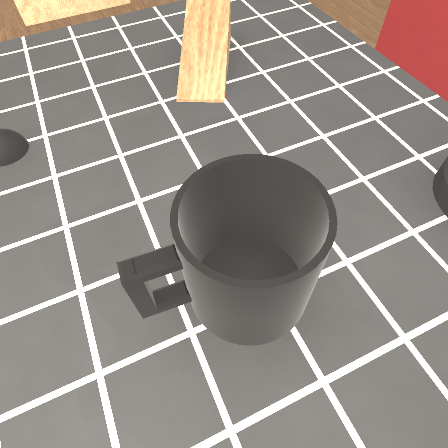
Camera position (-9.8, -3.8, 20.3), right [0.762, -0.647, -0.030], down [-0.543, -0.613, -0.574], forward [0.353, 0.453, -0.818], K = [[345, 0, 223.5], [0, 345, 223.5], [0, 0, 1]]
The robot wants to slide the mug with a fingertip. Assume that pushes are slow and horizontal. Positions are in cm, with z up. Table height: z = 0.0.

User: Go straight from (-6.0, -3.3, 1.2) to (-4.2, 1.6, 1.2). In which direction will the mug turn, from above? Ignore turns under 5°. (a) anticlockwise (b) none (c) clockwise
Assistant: b
